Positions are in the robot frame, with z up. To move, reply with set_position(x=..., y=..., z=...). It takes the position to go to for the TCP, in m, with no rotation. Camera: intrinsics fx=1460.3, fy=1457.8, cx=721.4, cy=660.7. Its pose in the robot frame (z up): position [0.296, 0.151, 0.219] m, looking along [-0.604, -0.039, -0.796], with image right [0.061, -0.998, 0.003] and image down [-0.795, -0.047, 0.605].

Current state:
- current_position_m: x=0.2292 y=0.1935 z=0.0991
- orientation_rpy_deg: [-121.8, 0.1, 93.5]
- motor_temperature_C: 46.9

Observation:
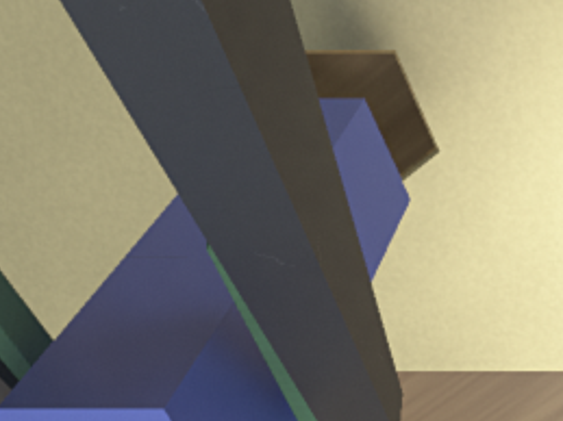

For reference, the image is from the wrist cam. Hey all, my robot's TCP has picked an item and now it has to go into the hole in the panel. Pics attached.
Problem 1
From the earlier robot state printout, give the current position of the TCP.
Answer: x=0.2292 y=0.1935 z=0.0991
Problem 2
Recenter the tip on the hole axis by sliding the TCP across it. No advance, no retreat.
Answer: set_position(x=0.2293, y=0.1935, z=0.0991)
